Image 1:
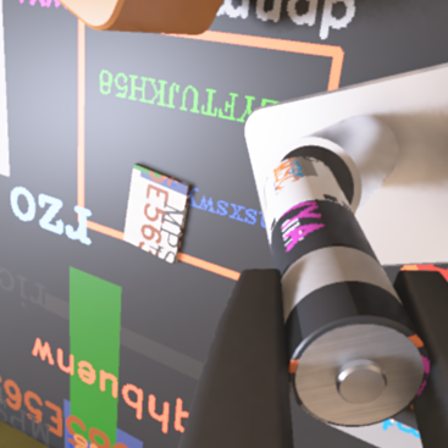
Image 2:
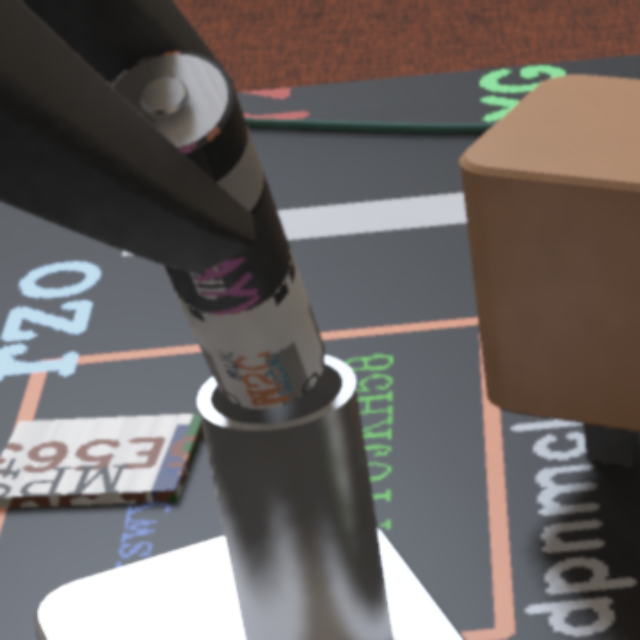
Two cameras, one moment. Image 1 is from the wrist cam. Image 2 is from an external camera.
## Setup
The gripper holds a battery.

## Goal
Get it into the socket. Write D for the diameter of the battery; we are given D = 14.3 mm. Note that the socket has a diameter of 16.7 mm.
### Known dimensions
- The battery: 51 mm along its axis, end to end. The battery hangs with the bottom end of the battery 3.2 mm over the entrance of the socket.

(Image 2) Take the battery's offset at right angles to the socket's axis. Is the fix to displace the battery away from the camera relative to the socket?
No
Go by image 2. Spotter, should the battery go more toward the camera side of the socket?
Yes
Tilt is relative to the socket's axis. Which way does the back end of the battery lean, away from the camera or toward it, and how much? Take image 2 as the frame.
Toward the camera, 27 degrees.
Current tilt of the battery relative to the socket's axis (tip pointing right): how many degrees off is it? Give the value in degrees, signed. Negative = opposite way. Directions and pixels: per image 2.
7
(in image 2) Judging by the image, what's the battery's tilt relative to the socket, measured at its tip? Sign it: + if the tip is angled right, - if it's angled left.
7°
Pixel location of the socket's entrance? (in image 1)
(312, 186)
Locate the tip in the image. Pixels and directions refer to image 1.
(299, 190)
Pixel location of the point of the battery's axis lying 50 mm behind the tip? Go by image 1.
(359, 377)
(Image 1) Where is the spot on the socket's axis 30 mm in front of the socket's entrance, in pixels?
(245, 233)
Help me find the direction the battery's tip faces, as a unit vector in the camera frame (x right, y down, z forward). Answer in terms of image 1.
[-0.01, -0.37, 0.93]
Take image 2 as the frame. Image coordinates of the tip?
(269, 362)
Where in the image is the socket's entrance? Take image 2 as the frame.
(276, 390)
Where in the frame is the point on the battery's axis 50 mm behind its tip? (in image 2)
(166, 102)
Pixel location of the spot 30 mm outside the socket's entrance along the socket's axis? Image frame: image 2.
(237, 167)
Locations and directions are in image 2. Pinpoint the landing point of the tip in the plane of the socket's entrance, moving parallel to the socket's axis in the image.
(273, 384)
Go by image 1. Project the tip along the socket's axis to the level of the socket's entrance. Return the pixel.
(305, 186)
